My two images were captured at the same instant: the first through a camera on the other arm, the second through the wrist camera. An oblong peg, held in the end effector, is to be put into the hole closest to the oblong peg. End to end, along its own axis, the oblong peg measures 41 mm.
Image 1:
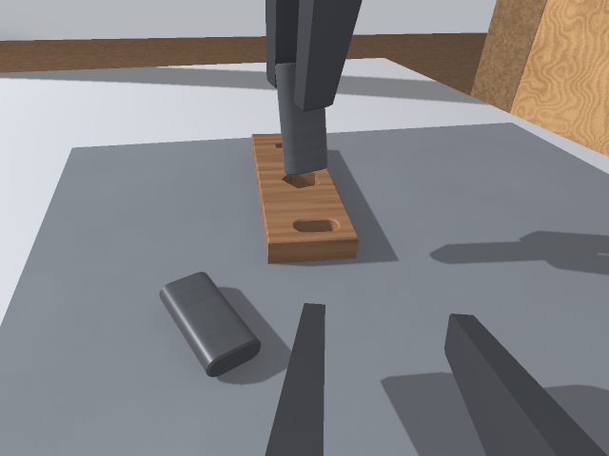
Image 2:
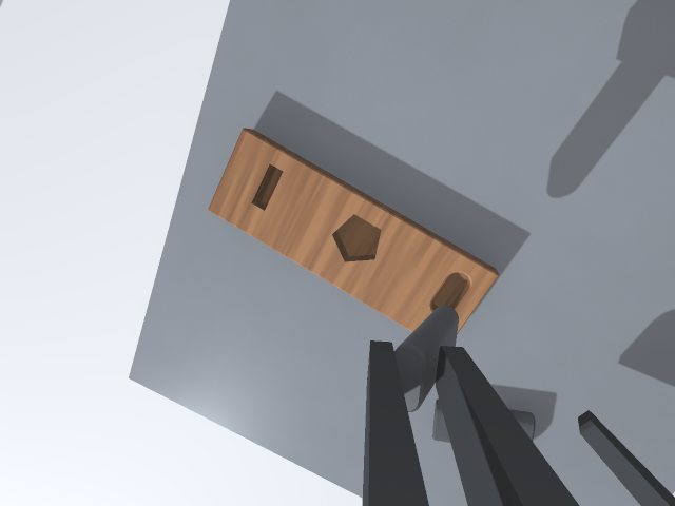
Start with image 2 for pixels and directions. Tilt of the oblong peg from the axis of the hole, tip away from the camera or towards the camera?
Away
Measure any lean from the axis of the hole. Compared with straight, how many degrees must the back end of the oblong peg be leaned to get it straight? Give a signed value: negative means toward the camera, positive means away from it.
+5°
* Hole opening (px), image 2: [450, 294]
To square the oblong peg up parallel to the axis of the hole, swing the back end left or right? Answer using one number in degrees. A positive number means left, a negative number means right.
-15
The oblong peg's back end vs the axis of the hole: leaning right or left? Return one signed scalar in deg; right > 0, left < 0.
-15
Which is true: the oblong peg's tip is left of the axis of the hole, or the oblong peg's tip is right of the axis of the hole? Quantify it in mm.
Left, 3.8 mm
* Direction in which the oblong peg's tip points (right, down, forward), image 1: [0.07, 0.93, 0.35]
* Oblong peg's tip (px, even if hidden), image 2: [444, 332]
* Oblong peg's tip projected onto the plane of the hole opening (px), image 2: [442, 306]
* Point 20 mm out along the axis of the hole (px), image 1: [319, 185]
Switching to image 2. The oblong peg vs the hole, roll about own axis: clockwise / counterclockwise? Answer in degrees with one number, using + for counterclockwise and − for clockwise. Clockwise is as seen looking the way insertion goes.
25
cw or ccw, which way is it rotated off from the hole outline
ccw
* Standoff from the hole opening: 26.9 mm
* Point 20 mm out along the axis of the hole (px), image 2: [453, 311]
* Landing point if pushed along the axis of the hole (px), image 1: [303, 225]
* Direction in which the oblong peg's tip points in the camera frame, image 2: [0.47, -0.16, 0.87]
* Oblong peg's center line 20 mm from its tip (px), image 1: [303, 120]
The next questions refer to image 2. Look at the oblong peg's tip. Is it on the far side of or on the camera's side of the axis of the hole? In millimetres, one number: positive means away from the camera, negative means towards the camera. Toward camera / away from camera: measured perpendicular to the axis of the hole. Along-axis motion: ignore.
4.6
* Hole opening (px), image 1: [316, 224]
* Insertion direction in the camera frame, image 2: [0.22, -0.23, 0.95]
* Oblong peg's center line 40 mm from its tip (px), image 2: [407, 378]
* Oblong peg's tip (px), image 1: [306, 170]
